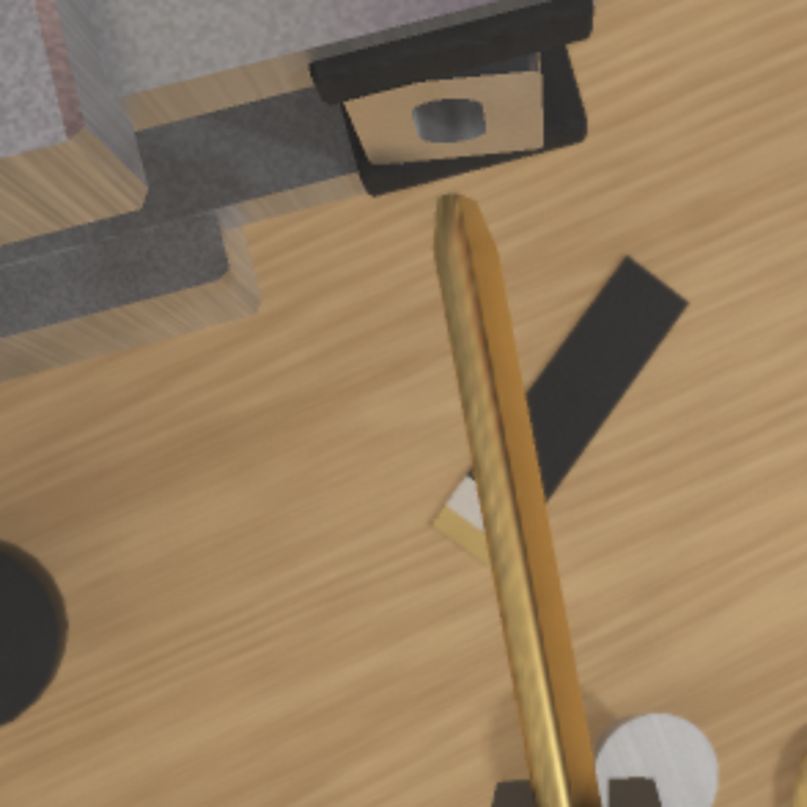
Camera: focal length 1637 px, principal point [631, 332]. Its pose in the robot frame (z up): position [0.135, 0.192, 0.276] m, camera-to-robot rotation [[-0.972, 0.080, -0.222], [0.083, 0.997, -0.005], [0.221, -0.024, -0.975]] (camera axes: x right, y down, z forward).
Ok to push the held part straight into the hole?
Not yet. Tilt the held part's tail end 4.6° to the left and 2.9° toward the viewer, pivoting on its leading end. Turn it 16.2° clockwise, as seen from its tail end. Move the held part 4 mm away from the viewer. Then guide it straight in.
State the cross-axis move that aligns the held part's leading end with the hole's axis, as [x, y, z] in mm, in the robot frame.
[-0.6, 0.6, -3.9]
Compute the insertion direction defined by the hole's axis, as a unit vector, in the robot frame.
[0.00, -0.99, -0.15]
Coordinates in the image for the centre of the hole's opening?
[449, 121]
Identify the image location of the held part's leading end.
[456, 199]
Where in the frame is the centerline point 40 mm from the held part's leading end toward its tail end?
[552, 716]
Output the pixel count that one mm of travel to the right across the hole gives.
12.5
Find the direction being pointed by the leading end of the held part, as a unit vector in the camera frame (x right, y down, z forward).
[-0.19, -0.98, 0.09]
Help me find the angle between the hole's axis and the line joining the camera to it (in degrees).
73.3°
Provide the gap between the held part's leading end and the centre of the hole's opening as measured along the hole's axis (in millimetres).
7 mm
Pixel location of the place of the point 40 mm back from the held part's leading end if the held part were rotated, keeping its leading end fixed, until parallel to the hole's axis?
[510, 726]
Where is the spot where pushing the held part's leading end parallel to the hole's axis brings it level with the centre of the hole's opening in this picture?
[447, 107]
